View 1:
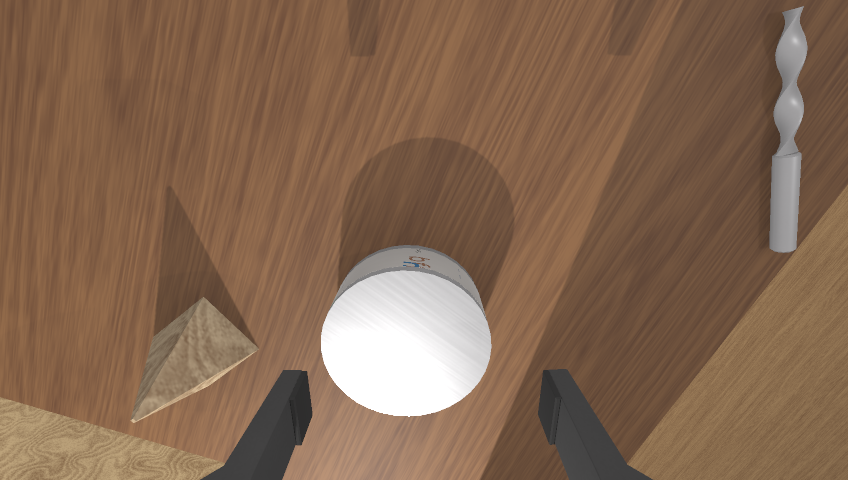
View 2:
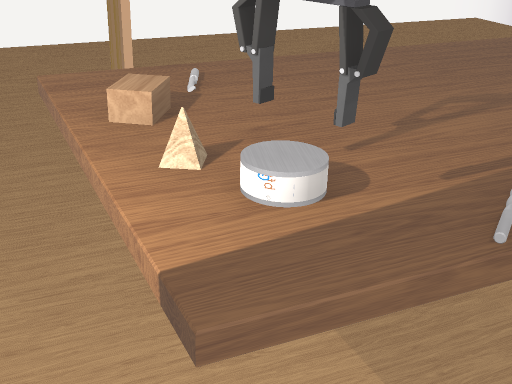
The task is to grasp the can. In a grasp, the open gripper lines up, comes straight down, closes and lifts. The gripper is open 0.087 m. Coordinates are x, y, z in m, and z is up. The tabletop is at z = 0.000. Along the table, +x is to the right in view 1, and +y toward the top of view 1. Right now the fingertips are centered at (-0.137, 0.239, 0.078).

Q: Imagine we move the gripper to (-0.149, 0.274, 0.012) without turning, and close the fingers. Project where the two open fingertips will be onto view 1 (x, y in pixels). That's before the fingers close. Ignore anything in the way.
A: (318, 246) and (486, 245)

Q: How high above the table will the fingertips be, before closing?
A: 0.012 m

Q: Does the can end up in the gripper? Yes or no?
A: No

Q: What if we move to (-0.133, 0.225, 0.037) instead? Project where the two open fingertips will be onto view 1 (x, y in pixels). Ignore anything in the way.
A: (346, 357) and (521, 356)

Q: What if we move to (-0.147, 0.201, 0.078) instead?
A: (295, 468) and (506, 467)
